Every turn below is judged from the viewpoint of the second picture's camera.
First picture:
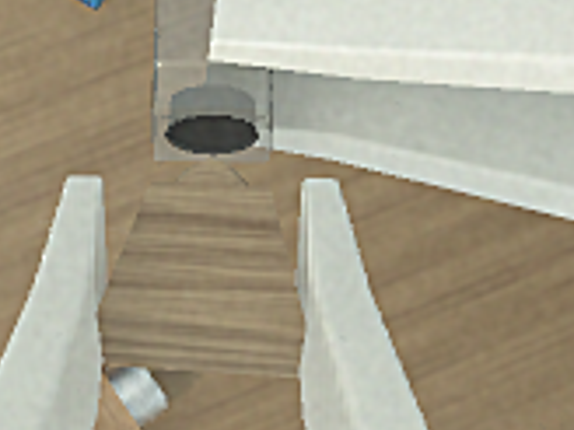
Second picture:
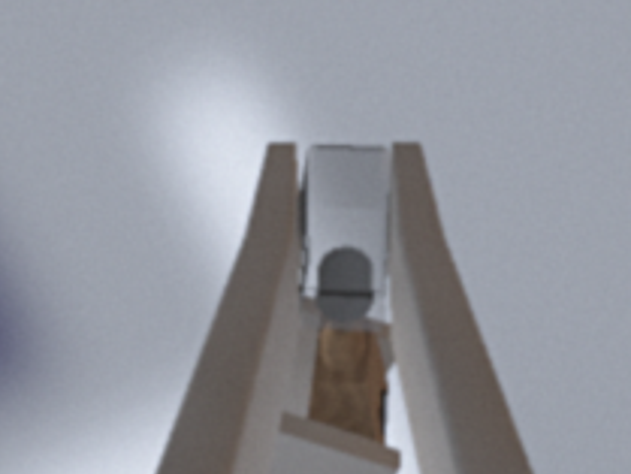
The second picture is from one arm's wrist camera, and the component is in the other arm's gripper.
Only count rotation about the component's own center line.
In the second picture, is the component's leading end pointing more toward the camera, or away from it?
Toward
